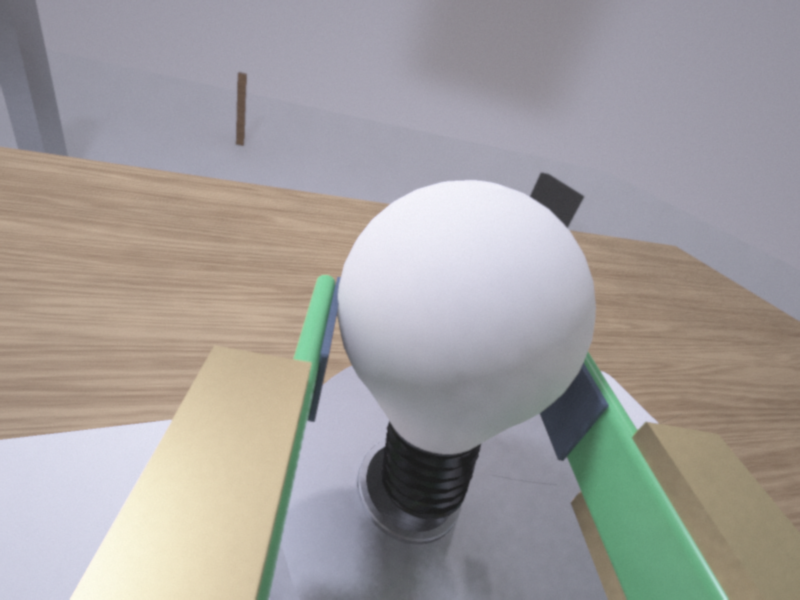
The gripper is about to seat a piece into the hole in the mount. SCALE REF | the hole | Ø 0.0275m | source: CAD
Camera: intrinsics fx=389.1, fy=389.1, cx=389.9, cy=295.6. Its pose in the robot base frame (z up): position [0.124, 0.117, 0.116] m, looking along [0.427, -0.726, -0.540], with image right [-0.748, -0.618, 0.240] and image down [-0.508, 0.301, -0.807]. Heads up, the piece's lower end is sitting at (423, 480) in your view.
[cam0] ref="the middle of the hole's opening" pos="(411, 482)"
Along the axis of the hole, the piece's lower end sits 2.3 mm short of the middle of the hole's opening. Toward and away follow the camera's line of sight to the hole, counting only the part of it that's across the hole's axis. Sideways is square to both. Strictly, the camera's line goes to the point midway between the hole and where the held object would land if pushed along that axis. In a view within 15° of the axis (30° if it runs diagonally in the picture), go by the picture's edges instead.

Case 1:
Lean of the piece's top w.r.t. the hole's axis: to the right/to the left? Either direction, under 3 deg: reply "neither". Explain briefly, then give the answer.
Bottom at (423, 480)
50 mm back along its center line: (452, 337)
If it were straight, that would be at (487, 358)
The difference has a component of 40.3 px to the left
At about 4.44 px/mm, that's 40.3 / 4.44 = 9.1 mm
Its top leans asin(9.1 / 50) = 10° that way, so its bottom points to the right
Final answer: Left

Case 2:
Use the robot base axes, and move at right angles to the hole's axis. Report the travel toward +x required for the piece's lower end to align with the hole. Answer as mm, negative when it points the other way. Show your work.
Move to the right ≈ -2.9 mm, along [-0.98, -0.21, 0.00]
Move further from the camera ≈ -1.3 mm, along [0.21, -0.98, 0.00]
x: -2.9 × -0.98 + -1.3 × 0.21 = 2.6 mm
Final answer: 2.6

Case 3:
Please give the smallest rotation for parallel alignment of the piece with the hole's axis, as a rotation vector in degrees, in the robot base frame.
[0, -11, 0]

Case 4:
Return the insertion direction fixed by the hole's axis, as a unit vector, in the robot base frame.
[0.00, 0.00, -1.00]

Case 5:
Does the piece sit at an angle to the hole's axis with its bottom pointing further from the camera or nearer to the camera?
Nearer

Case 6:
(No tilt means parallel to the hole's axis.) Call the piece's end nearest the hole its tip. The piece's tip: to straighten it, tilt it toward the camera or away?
Away, by 2°.

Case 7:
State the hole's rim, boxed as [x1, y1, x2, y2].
[366, 442, 455, 531]

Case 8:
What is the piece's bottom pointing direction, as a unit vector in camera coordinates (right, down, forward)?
[-0.10, 0.89, 0.45]

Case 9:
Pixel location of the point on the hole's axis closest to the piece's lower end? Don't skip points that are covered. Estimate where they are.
(413, 478)

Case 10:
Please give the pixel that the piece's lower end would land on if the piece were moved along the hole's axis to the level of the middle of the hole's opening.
(421, 484)
